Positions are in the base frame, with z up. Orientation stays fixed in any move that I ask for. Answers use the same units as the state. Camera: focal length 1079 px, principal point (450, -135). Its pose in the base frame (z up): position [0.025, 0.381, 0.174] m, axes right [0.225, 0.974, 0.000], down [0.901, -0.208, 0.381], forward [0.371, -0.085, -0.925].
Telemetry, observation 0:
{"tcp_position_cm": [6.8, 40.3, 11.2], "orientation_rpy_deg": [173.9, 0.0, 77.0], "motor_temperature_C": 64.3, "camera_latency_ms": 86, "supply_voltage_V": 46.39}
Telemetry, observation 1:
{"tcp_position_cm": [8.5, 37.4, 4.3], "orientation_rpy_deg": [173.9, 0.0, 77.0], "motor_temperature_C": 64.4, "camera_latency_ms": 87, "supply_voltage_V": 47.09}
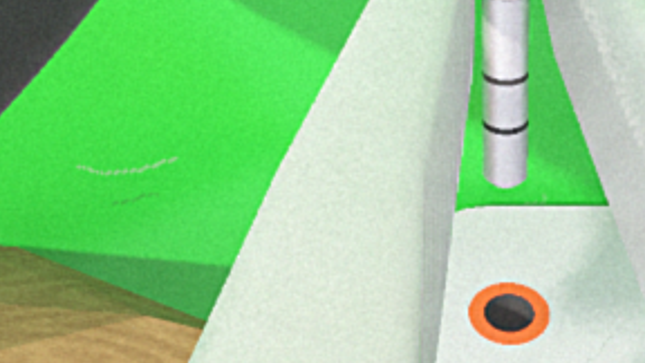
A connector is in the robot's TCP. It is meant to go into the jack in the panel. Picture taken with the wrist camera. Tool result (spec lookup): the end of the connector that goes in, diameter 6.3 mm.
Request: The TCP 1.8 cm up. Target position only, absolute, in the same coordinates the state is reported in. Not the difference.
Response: [8.5, 37.4, 6.1]

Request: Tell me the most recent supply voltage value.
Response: 47.09 V

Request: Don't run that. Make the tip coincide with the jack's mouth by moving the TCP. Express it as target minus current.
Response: [1.3, -0.3, 1.1]

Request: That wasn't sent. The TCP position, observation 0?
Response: [6.8, 40.3, 11.2]
